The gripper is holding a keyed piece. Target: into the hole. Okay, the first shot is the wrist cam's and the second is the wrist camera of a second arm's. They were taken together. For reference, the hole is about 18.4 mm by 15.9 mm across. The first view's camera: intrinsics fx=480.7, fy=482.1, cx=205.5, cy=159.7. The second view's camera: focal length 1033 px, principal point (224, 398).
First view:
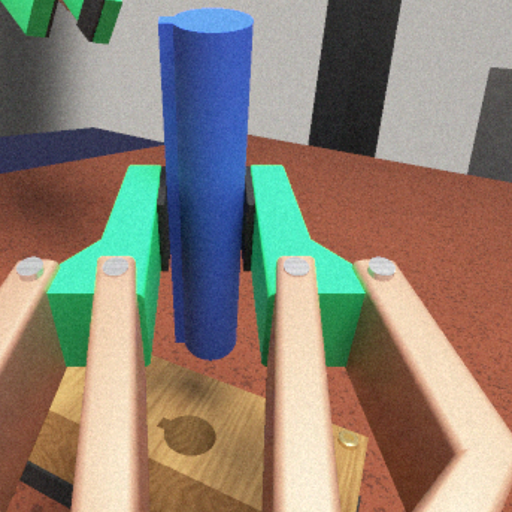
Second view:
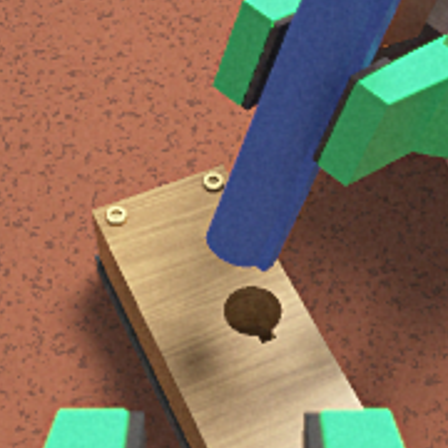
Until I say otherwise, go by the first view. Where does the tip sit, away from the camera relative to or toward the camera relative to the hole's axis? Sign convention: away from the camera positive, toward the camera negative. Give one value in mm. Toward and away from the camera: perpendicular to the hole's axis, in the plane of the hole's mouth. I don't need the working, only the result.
+4

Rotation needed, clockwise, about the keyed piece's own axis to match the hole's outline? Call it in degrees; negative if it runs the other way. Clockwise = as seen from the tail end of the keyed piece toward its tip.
+26

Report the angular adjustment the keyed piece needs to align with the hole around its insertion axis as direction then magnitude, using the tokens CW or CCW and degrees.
CW 26

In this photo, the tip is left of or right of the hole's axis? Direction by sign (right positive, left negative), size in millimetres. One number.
+3

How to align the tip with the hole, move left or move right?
Left

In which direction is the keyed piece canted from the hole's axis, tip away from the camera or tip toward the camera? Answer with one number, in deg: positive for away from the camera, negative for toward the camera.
+21

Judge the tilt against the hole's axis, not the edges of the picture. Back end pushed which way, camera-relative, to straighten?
Away from the camera.

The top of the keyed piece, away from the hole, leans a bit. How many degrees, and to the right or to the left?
4° to the left

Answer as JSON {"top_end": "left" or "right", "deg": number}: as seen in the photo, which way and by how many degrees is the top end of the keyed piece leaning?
{"top_end": "left", "deg": 4}
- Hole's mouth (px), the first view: (189, 434)
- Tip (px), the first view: (210, 337)
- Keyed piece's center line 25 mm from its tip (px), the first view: (210, 277)
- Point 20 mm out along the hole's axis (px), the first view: (195, 376)
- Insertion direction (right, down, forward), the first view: [-0.09, 0.97, 0.21]
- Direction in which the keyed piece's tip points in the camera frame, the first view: [0.00, 0.84, 0.54]
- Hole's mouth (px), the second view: (252, 310)
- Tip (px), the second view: (236, 244)
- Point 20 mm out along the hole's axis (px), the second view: (255, 267)
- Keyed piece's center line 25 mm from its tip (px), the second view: (271, 163)
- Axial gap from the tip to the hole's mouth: 31 mm
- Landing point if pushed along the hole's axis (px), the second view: (234, 312)
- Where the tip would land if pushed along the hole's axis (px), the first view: (200, 426)

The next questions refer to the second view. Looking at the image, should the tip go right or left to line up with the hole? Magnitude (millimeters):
Right, 5 mm

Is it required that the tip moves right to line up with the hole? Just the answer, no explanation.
Yes
